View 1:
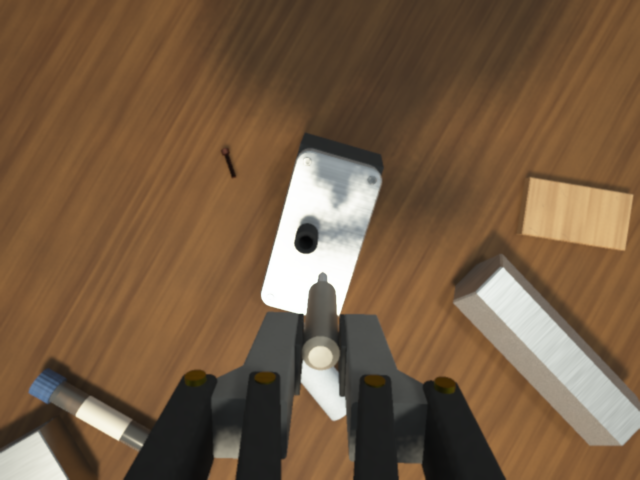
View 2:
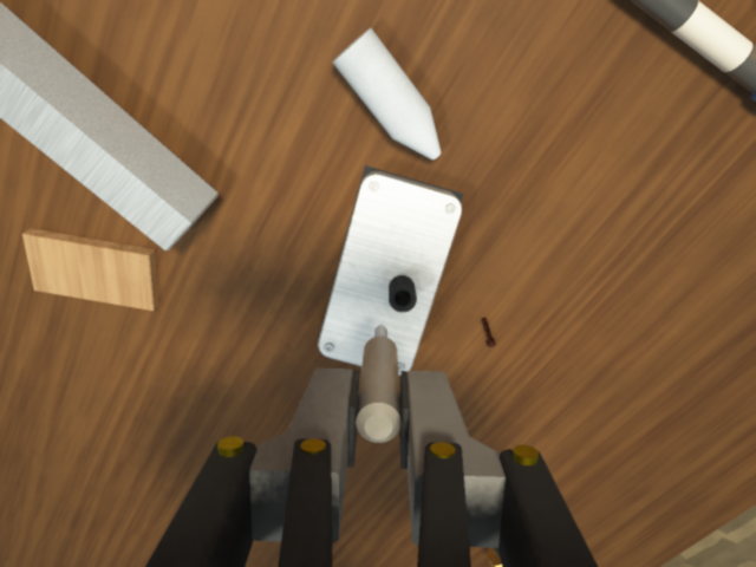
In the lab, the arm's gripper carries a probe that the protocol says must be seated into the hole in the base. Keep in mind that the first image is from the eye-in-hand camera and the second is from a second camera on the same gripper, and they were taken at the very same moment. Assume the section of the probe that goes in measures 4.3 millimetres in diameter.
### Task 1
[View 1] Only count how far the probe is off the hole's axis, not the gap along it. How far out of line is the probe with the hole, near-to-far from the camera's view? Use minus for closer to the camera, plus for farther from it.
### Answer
+1.1 mm
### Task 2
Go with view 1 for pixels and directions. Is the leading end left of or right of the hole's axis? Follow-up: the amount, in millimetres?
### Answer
Right, 8.7 mm
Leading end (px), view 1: (322, 271)
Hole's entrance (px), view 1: (305, 243)
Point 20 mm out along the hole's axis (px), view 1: (303, 255)
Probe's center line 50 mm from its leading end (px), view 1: (321, 324)
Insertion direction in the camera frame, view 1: [0.01, -0.28, 0.96]
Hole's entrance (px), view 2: (402, 299)
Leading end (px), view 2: (381, 324)
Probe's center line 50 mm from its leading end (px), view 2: (379, 387)
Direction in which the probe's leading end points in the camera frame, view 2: [0.01, -0.28, 0.96]
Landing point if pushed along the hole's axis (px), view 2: (382, 294)
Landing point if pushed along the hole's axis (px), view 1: (323, 246)
